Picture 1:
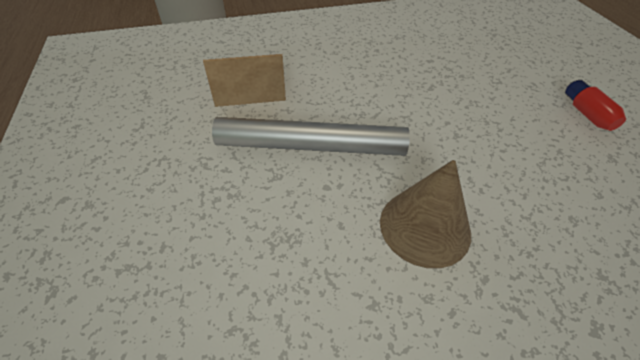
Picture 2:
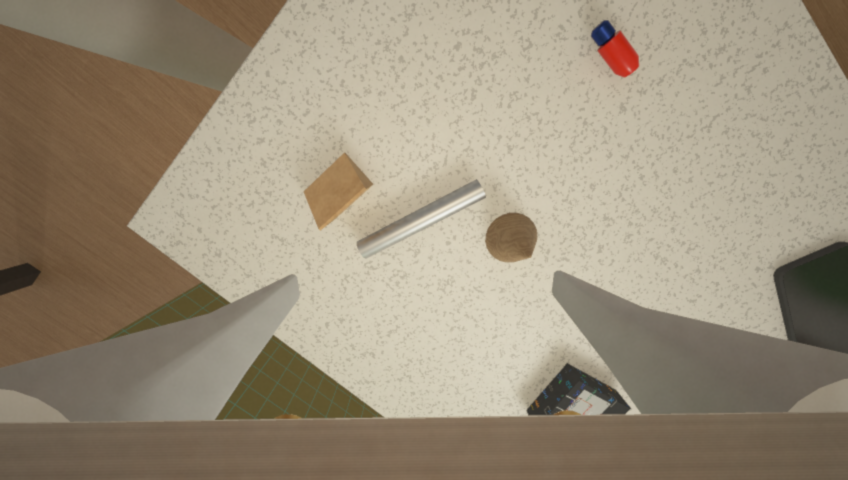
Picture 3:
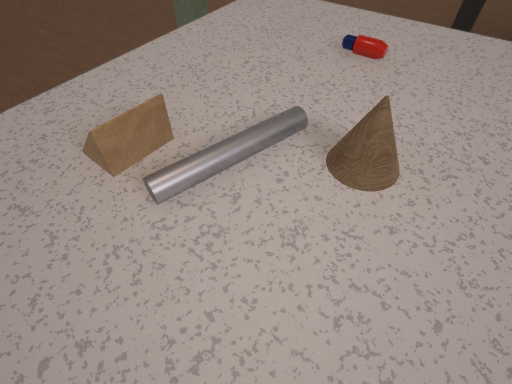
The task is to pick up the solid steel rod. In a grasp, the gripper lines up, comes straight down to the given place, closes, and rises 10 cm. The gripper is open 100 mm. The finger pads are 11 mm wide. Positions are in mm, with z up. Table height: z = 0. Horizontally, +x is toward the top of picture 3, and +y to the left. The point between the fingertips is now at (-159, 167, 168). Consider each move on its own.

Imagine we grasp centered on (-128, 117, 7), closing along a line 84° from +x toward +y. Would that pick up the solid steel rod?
No.

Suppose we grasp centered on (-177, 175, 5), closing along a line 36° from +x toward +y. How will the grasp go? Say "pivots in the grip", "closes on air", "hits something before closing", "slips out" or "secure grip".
secure grip

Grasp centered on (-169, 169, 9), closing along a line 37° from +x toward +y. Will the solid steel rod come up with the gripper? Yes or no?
Yes

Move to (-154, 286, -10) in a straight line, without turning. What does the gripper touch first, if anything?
The wedge

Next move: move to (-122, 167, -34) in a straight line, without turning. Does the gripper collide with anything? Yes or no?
Yes
